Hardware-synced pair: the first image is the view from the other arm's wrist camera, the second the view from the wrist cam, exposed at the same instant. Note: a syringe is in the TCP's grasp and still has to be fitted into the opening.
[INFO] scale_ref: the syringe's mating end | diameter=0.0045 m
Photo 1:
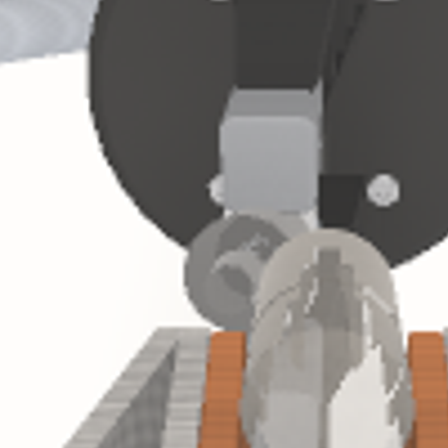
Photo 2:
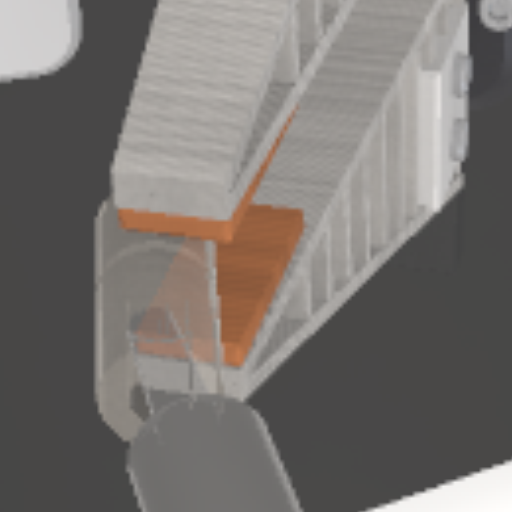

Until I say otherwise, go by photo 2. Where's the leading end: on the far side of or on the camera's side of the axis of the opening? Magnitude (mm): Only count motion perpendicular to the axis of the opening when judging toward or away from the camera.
7.1 mm to the camera's side
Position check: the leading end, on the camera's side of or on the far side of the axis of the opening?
camera's side
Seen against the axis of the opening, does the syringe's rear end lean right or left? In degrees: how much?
11 deg right
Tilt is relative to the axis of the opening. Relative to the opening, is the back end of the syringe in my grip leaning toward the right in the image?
Yes
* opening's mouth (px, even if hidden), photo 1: [327, 294]
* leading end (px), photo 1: [228, 290]
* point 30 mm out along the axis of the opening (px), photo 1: [327, 202]
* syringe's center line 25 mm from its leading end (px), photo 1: [249, 266]
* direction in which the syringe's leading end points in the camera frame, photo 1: [-0.01, -0.04, -1.00]
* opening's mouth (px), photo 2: [161, 399]
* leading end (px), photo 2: [151, 329]
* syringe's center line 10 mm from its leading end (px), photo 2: [183, 411]
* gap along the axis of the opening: 1.0 mm
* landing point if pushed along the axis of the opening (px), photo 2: [151, 320]
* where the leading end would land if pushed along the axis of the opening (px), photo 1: [227, 294]
